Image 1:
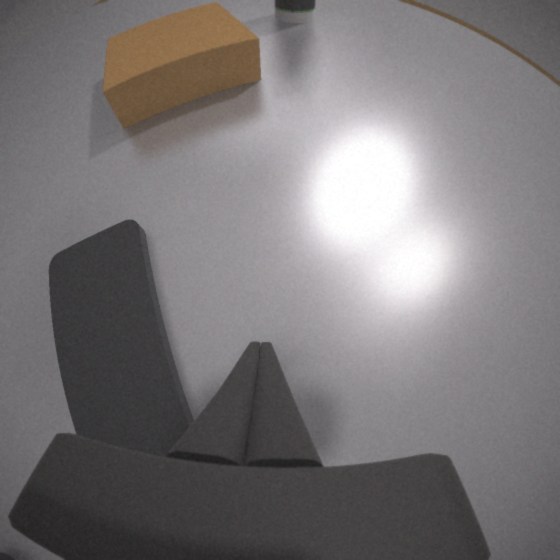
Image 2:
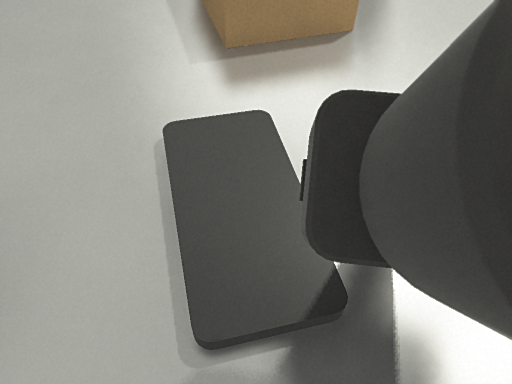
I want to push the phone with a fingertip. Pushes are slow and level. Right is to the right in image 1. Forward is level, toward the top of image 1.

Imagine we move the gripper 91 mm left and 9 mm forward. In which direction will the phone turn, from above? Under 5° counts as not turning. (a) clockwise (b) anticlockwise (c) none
b

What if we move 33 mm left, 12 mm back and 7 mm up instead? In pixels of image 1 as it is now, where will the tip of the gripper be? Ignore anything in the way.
[189, 369]

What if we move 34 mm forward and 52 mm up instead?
[253, 235]

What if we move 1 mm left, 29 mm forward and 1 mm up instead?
[259, 287]
